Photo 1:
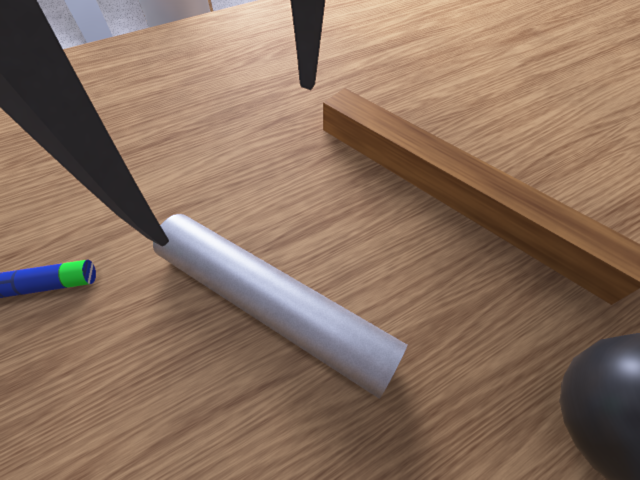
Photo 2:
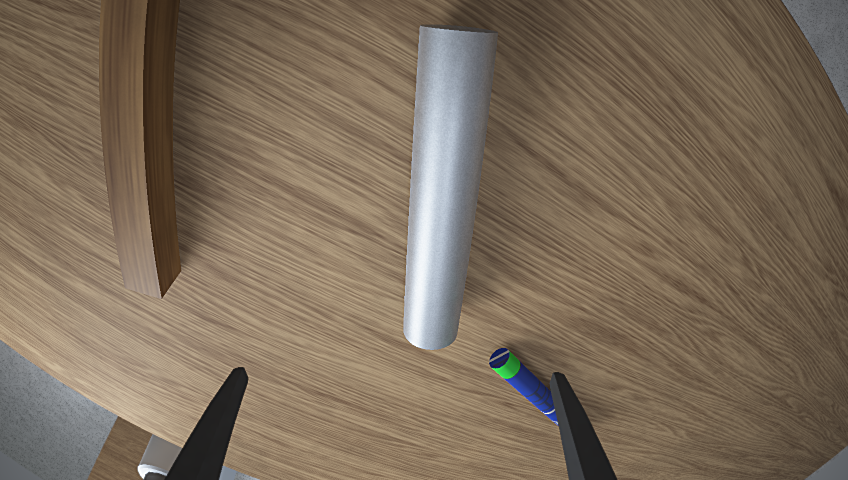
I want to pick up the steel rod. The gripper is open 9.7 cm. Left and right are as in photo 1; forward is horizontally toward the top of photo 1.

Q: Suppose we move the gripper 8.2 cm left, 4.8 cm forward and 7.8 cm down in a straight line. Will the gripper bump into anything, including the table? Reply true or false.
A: false
